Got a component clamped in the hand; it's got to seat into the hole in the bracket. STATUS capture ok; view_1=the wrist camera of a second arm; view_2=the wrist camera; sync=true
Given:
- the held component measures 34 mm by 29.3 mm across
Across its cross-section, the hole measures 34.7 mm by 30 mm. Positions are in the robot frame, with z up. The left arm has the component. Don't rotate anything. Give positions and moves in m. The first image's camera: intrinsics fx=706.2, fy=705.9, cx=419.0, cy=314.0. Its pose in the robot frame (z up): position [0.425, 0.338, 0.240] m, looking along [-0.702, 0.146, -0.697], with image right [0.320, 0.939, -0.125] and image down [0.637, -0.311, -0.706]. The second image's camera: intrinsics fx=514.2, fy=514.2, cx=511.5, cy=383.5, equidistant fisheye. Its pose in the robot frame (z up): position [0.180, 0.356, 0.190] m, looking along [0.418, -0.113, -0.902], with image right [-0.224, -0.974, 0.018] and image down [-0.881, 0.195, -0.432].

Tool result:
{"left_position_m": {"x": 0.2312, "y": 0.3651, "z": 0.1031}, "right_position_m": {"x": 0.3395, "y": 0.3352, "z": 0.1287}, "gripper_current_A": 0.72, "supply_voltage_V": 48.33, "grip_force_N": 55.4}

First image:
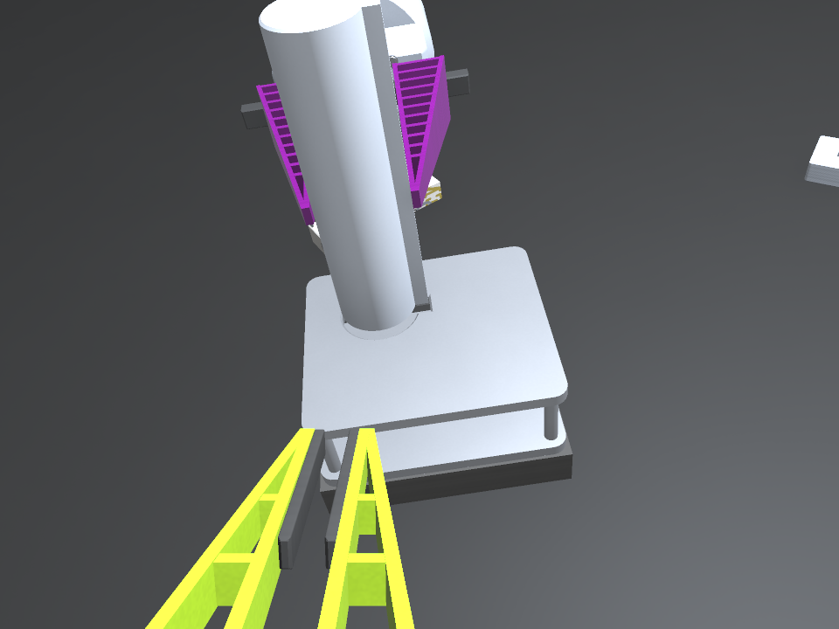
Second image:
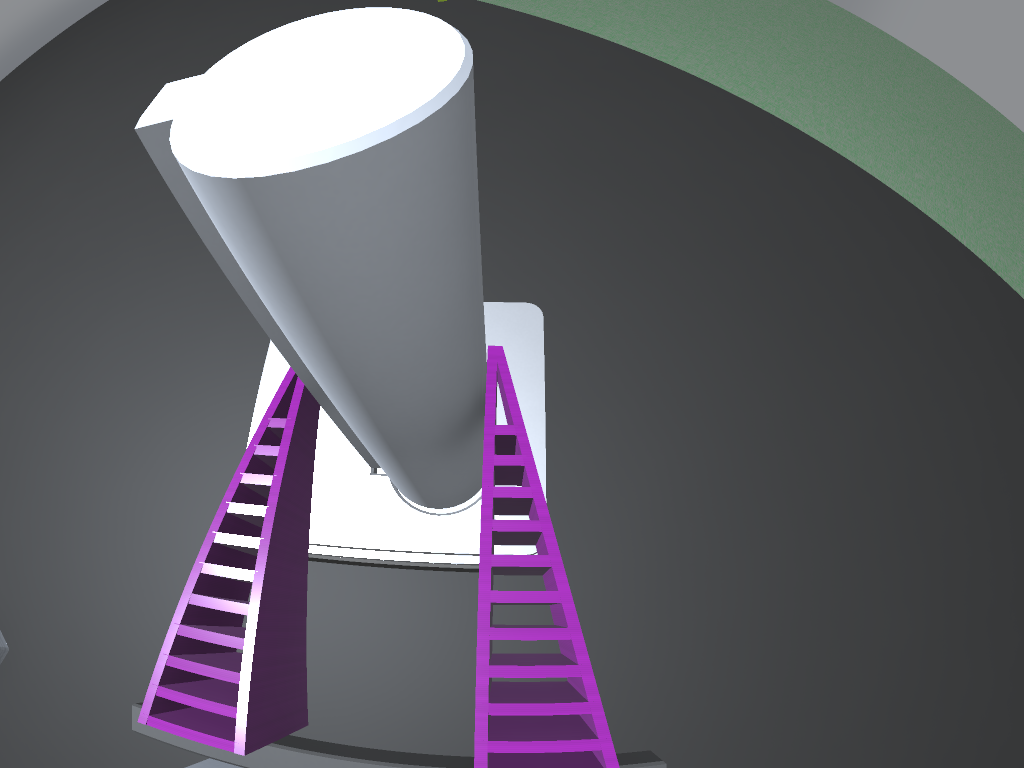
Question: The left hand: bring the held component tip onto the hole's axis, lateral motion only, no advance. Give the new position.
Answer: {"x": 0.2312, "y": 0.3650, "z": 0.1031}
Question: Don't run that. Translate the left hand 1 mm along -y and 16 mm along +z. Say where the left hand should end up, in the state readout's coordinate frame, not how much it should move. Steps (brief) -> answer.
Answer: Now at {"x": 0.2312, "y": 0.3651, "z": 0.1031}
Move by {"x": 0.0000, "y": -0.0010, "z": 0.0160}
x: 0.2312 + 0.0000 = 0.2312
y: 0.3651 - 0.0010 = 0.3641
z: 0.1031 + 0.0160 = 0.1191
Answer: {"x": 0.2312, "y": 0.3641, "z": 0.1191}
